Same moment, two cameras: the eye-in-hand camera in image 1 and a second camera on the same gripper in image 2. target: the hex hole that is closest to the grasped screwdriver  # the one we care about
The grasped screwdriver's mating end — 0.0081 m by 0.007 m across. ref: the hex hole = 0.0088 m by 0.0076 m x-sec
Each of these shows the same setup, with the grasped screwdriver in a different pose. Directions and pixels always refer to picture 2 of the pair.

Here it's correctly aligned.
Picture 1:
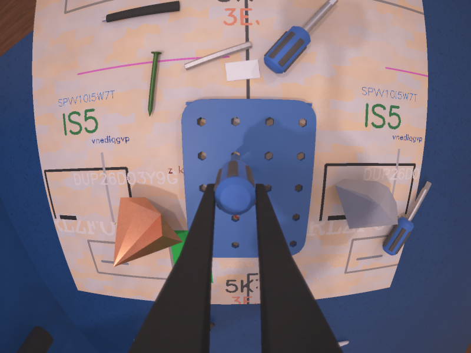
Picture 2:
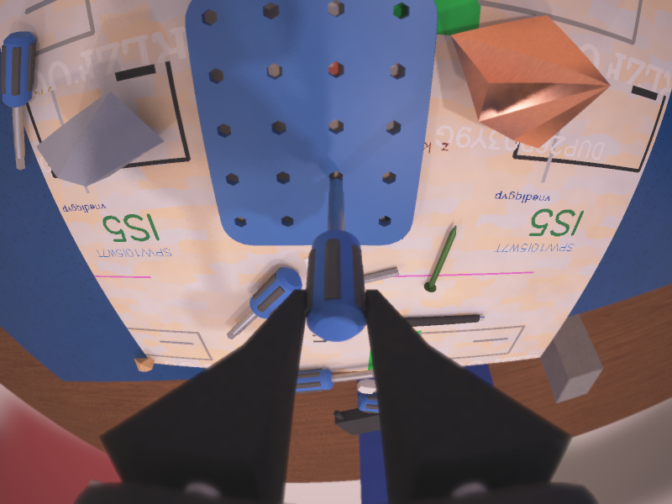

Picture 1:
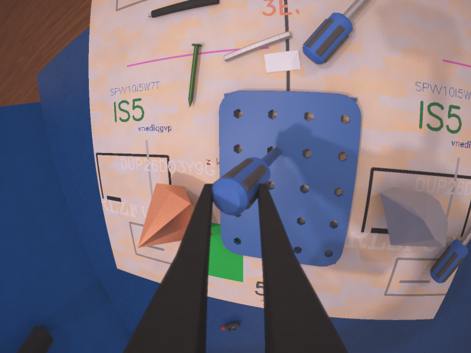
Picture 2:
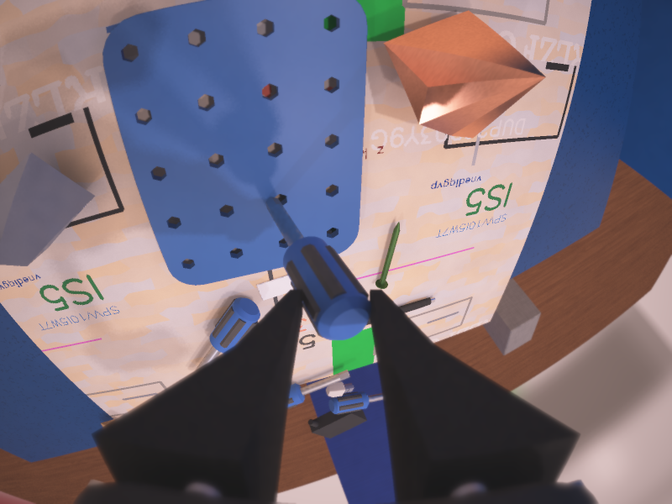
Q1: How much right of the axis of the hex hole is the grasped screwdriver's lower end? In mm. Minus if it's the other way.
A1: -4.8
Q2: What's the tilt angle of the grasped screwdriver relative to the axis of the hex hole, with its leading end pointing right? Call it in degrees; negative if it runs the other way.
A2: -6.9
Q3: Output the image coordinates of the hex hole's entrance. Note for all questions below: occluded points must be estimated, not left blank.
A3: (280, 200)
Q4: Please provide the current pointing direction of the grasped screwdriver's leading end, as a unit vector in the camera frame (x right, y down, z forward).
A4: [-0.41, -0.54, 0.73]
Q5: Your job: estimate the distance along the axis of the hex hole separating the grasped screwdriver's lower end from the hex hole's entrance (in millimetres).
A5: 0.9 mm
